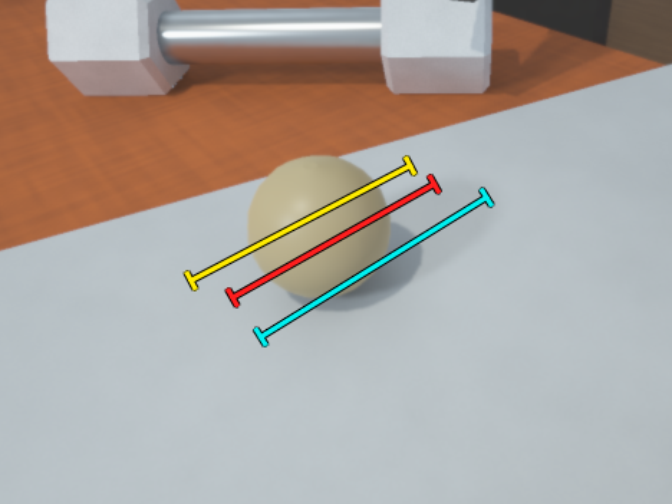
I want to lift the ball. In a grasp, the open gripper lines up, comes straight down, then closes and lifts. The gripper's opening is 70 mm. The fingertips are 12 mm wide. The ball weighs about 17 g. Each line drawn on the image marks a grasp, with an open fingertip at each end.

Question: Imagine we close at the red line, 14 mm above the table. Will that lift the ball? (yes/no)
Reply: yes
